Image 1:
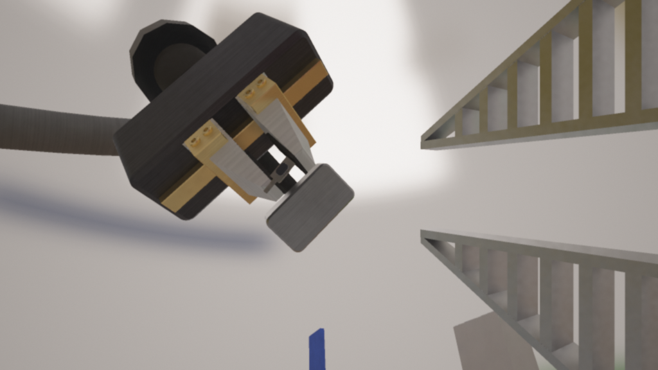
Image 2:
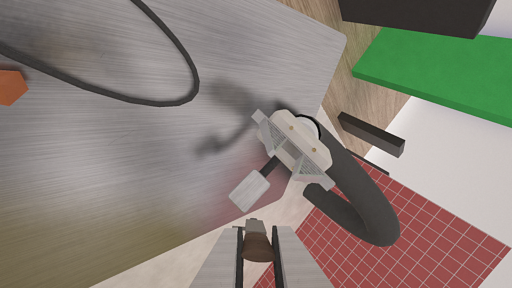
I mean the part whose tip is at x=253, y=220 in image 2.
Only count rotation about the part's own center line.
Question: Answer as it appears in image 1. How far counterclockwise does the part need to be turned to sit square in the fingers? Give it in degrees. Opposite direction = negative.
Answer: -7

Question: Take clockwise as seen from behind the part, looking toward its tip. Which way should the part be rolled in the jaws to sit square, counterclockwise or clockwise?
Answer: Counterclockwise

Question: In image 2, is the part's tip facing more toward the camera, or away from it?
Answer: Away
